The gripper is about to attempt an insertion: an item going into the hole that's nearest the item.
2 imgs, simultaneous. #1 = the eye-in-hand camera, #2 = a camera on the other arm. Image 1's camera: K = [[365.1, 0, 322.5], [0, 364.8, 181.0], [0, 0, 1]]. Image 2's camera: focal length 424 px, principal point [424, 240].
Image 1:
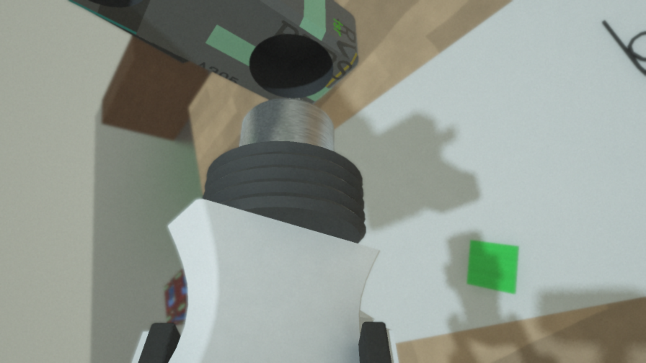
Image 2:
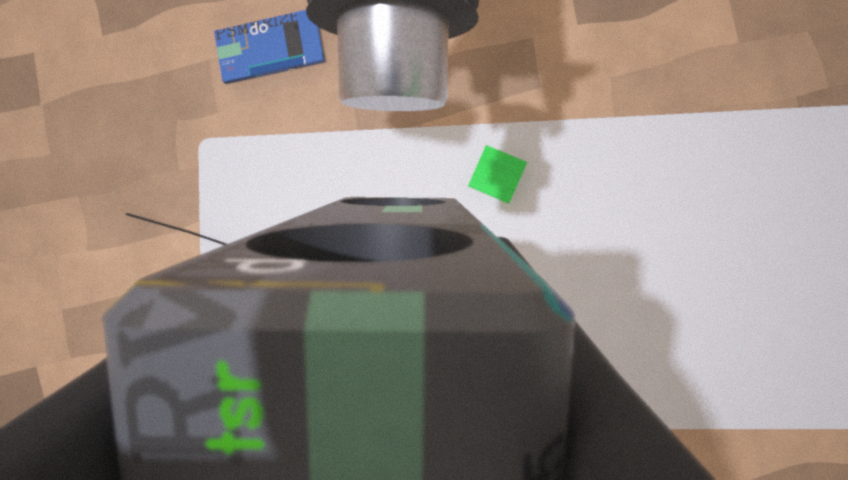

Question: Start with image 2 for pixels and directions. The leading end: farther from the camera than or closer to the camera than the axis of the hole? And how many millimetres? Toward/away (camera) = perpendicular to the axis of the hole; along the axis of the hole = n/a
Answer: 0 mm

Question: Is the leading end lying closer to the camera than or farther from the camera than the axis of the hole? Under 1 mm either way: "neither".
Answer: neither

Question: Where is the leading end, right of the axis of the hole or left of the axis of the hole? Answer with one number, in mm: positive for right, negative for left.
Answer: 0

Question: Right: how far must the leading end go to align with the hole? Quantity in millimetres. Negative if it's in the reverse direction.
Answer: 0
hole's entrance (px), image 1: [291, 69]
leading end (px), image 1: [288, 128]
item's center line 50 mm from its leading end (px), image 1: [281, 277]
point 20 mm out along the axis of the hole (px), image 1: [289, 110]
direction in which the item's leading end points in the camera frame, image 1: [-0.01, -0.87, 0.50]
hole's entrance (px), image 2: [393, 201]
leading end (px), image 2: [393, 104]
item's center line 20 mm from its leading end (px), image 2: [393, 29]
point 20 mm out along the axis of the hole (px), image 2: [393, 131]
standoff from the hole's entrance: 27 mm
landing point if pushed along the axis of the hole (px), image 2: [393, 201]
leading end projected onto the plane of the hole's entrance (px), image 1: [291, 69]
